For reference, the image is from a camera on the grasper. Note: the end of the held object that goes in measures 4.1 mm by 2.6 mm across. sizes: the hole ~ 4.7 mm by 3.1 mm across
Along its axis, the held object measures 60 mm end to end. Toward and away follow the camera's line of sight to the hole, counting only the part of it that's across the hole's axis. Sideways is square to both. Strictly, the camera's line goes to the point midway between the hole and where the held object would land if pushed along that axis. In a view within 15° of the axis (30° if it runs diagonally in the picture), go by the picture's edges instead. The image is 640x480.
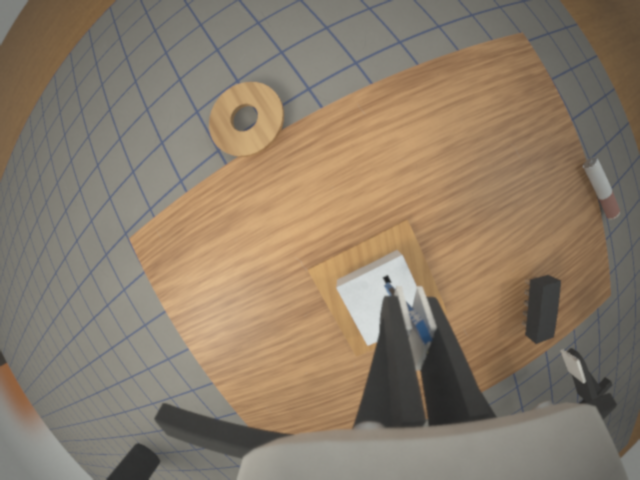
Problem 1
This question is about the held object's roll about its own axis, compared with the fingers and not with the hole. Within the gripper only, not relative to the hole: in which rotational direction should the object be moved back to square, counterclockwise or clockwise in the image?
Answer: Clockwise
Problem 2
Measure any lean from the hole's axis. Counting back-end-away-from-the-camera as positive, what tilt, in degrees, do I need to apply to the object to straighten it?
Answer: 5 degrees
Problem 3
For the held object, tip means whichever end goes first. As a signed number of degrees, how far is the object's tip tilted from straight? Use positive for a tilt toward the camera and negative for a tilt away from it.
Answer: -5°
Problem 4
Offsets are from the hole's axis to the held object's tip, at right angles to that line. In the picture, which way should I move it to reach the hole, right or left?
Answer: right
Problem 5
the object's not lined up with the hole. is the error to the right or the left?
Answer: to the left
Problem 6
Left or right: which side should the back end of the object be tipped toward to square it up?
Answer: Left
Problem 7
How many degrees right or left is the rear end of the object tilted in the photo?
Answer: 4° right.
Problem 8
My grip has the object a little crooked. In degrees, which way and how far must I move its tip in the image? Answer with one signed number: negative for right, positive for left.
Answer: -4°
